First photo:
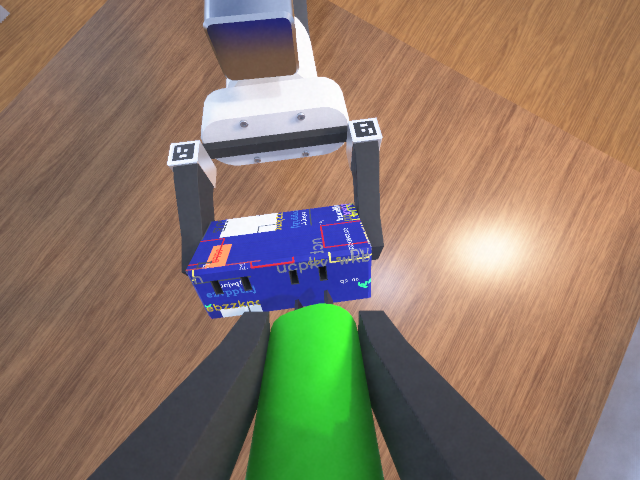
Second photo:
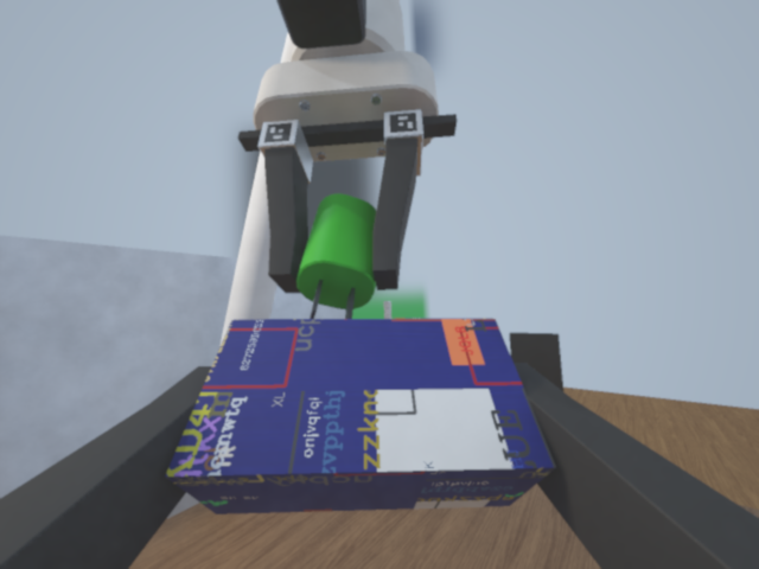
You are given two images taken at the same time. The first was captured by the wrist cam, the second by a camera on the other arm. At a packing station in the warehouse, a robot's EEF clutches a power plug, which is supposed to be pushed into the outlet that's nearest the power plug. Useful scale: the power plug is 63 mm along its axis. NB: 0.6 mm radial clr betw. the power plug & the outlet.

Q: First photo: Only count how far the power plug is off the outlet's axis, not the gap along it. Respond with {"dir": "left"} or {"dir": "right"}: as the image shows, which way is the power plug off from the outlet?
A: {"dir": "right"}
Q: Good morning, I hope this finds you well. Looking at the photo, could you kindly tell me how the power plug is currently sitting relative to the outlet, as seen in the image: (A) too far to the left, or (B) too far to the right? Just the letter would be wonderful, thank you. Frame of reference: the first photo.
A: B
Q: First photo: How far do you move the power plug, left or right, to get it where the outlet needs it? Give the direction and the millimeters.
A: 2 mm left
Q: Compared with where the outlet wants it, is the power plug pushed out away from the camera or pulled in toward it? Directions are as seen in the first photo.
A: Pushed out
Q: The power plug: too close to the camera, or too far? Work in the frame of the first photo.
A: Too far
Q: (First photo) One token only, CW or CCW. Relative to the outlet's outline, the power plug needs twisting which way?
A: CW
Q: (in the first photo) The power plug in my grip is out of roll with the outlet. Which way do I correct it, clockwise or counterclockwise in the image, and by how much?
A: Clockwise, by 17°.
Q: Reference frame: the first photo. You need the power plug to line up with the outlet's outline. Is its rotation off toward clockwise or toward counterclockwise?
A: It's off toward counterclockwise.
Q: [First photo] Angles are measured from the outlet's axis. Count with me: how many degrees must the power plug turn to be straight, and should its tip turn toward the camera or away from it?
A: 4 degrees, toward the camera.
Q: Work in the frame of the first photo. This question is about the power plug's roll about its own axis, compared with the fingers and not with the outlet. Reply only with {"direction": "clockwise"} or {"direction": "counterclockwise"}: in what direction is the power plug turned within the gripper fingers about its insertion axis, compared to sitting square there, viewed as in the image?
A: {"direction": "counterclockwise"}
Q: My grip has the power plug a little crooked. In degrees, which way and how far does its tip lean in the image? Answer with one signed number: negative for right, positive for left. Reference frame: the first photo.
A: -3°
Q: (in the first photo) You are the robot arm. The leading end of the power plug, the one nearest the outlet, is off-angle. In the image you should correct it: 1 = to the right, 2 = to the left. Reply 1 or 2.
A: 2
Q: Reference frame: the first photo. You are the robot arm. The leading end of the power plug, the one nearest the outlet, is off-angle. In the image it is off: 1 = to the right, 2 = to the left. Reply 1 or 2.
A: 1
